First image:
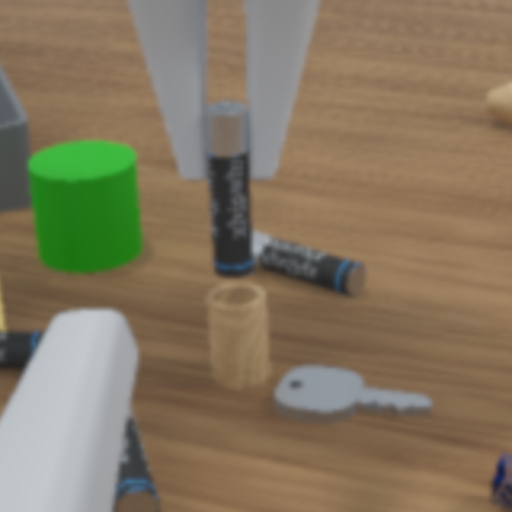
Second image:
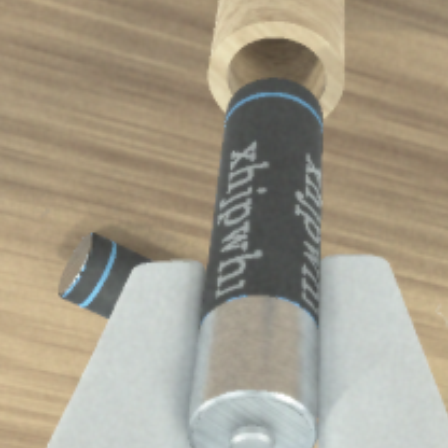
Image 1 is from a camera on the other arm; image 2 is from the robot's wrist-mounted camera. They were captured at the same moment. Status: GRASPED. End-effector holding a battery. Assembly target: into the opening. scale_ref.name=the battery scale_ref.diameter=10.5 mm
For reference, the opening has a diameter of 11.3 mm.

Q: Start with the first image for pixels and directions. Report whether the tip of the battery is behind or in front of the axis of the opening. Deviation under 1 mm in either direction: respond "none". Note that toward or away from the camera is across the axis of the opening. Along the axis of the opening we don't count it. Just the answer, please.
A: none

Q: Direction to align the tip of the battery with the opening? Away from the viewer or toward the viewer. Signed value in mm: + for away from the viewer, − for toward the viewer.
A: 0

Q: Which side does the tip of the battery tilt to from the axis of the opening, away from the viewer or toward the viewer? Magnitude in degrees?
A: 0.0°

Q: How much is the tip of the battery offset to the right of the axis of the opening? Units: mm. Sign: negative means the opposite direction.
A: 0
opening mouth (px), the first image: x=236, y=295
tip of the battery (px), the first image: x=234, y=271
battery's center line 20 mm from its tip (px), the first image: x=230, y=198
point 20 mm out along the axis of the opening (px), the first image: x=232, y=224
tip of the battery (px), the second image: x=274, y=115
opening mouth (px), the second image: x=276, y=79
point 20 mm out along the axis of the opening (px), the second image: x=268, y=191
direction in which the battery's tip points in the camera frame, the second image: [-0.08, -0.61, 0.79]
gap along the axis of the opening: 7 mm
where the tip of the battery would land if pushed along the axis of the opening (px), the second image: x=277, y=78
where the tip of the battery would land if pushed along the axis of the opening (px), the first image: x=235, y=295
